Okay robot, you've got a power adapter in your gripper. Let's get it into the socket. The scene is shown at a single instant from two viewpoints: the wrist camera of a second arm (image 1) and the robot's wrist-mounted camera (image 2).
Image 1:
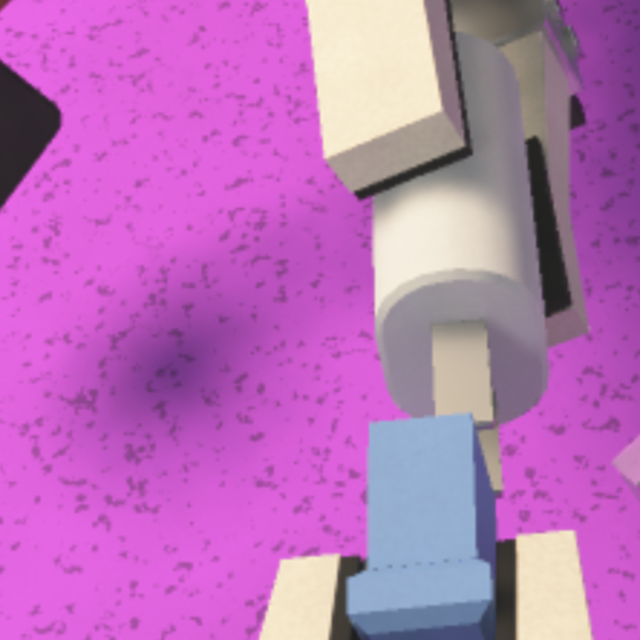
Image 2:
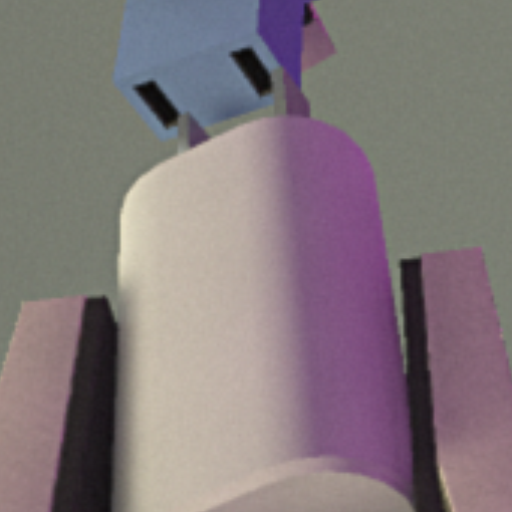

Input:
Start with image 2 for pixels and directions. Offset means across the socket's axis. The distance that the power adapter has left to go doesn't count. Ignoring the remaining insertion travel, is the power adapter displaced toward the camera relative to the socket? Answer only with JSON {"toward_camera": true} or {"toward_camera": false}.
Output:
{"toward_camera": false}
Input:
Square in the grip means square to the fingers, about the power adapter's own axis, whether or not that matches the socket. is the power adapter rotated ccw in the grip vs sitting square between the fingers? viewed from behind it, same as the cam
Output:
yes
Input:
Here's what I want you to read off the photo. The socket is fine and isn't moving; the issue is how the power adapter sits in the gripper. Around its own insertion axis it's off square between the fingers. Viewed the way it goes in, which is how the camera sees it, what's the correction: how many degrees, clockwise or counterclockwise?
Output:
21 degrees clockwise
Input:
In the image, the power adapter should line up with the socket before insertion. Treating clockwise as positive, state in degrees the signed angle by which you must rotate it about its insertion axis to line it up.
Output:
+3°
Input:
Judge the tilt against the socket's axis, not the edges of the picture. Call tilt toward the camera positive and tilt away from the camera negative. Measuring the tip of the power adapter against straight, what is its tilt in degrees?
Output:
-6°
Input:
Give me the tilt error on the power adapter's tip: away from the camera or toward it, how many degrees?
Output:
Away from the camera, 6°
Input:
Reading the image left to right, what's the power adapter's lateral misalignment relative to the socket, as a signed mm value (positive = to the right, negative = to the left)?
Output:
+4.4 mm
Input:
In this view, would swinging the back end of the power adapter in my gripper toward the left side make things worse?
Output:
No
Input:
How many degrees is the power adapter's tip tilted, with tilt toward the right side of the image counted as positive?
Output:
-5°
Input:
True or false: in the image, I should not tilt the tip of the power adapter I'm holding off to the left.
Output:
True
